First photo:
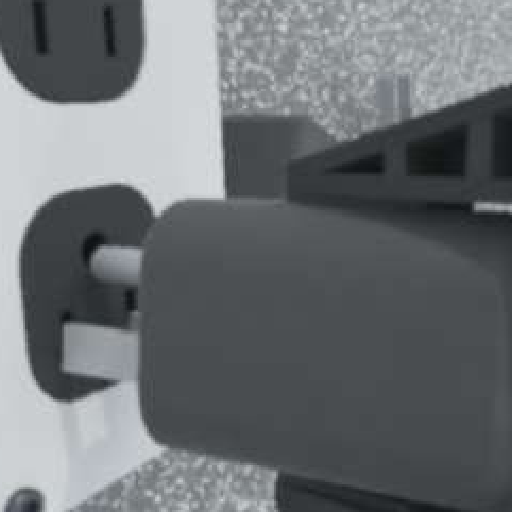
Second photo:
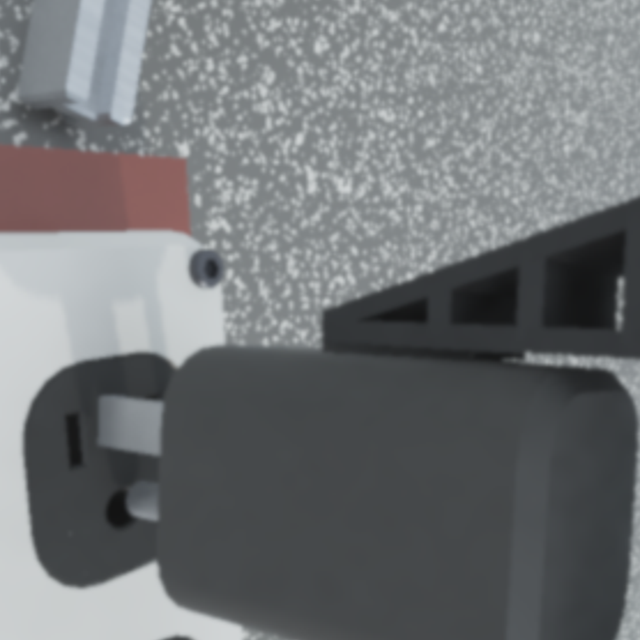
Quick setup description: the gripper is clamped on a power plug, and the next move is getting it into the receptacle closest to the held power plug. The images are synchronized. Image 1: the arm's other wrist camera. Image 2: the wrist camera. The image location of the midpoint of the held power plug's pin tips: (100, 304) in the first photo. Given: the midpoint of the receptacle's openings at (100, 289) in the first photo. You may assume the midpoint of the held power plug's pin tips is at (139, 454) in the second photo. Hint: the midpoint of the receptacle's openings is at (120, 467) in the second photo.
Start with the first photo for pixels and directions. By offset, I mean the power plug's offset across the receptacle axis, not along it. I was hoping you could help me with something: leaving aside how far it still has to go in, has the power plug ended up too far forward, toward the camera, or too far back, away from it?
forward

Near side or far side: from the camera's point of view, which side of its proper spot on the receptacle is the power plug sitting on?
Near side

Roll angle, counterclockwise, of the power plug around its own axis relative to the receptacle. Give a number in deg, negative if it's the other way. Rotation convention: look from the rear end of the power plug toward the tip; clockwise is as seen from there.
-7.7

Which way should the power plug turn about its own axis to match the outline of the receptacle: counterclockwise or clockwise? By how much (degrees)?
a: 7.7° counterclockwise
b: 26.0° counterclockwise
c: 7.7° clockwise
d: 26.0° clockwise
a
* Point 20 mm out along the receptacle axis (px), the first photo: (213, 302)
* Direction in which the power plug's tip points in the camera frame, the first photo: [-0.91, -0.06, 0.41]
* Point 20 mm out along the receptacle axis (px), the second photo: (229, 487)
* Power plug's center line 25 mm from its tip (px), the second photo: (281, 479)
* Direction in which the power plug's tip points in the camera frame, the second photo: [-0.85, -0.08, 0.52]
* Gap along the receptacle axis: 1.8 mm
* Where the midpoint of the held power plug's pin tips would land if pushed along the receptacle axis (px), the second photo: (131, 453)
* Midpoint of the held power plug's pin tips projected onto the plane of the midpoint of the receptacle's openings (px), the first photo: (90, 302)

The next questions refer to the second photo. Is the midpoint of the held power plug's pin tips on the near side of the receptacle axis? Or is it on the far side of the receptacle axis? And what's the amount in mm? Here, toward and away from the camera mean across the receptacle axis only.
1.3 mm to the far side
